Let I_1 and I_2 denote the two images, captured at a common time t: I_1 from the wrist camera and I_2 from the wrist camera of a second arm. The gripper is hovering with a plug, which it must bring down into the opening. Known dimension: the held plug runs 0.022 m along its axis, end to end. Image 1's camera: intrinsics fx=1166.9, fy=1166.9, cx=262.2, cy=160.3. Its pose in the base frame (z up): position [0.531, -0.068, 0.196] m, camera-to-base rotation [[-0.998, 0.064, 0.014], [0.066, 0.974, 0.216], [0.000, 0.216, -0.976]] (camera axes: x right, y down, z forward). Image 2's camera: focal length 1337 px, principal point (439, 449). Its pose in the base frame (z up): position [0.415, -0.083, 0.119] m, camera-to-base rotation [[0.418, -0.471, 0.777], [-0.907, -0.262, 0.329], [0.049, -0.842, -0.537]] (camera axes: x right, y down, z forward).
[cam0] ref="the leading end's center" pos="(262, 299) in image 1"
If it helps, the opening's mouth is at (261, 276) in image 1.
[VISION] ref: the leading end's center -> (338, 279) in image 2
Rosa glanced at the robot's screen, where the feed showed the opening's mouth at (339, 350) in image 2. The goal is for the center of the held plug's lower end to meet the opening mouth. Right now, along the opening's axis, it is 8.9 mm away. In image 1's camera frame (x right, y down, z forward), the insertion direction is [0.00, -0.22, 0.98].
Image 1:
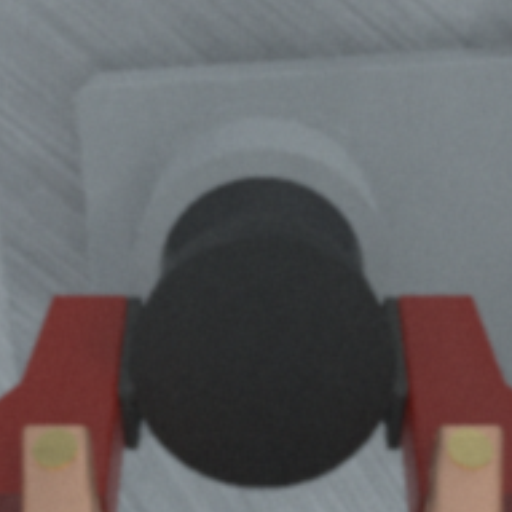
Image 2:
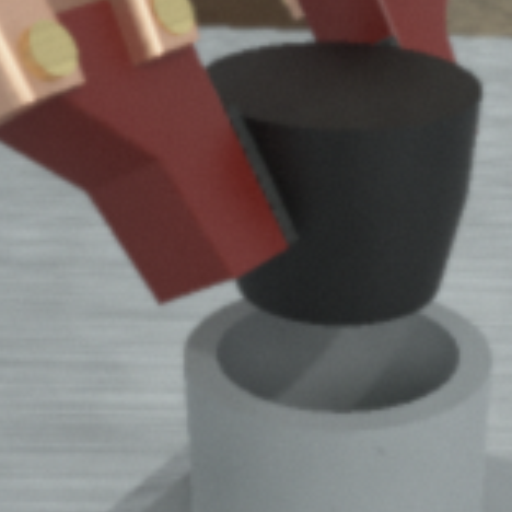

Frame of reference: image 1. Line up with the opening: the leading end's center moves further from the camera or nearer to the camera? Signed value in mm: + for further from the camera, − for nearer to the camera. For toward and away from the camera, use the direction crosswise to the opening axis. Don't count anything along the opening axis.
0
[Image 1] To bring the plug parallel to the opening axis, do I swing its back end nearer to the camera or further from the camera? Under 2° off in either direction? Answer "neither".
neither
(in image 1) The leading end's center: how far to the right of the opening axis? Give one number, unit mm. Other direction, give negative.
0
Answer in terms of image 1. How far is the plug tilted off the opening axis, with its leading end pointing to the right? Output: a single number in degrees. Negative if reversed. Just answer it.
0
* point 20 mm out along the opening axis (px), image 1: (261, 330)
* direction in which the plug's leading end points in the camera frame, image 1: [0.00, -0.22, 0.98]
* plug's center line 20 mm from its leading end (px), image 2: (340, 101)
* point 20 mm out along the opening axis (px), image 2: (340, 184)
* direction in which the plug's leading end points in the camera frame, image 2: [-0.05, 0.84, 0.54]
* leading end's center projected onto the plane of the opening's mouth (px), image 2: (338, 350)
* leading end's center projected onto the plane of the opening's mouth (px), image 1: (262, 276)
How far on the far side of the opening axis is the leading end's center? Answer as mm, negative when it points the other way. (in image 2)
0
